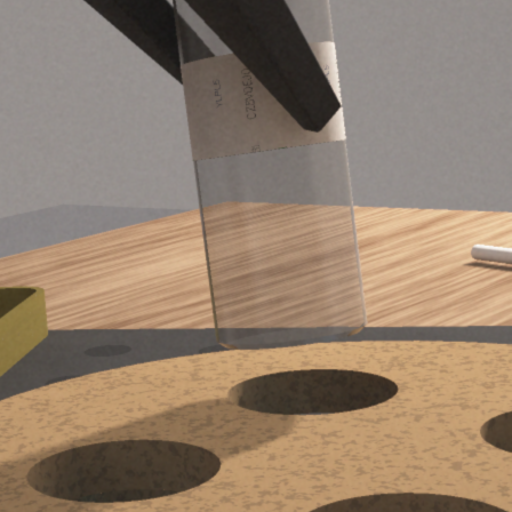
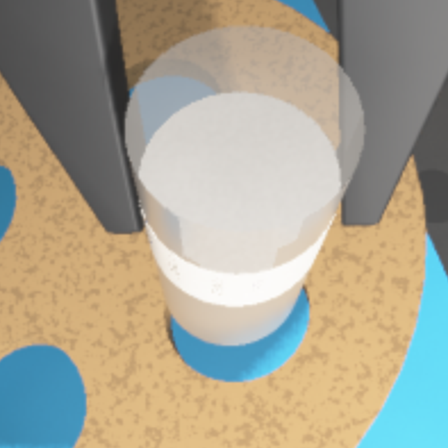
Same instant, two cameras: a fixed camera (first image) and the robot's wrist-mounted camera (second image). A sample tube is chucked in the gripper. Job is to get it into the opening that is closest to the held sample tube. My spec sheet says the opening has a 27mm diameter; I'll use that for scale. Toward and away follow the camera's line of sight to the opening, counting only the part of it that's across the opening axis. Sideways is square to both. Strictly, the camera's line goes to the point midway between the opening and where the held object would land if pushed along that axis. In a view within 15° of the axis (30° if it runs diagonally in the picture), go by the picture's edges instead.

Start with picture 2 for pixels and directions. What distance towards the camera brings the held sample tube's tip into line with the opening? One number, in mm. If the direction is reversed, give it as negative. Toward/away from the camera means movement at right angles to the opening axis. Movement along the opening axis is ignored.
2.9
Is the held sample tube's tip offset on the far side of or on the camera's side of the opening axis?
Far side
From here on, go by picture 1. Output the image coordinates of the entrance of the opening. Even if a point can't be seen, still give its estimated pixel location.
[311, 390]
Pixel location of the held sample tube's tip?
[291, 337]
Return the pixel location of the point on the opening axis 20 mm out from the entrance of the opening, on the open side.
[305, 267]
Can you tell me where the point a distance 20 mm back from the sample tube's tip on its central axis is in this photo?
[276, 211]
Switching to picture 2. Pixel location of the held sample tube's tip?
[230, 279]
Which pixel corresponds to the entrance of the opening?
[236, 309]
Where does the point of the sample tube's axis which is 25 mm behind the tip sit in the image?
[234, 232]
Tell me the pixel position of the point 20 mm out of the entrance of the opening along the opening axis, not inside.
[223, 281]
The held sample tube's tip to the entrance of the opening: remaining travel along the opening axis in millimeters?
9.3 mm
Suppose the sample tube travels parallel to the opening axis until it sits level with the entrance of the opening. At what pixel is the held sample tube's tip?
[236, 293]
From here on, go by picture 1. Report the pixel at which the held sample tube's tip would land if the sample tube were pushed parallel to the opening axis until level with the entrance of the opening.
[294, 394]
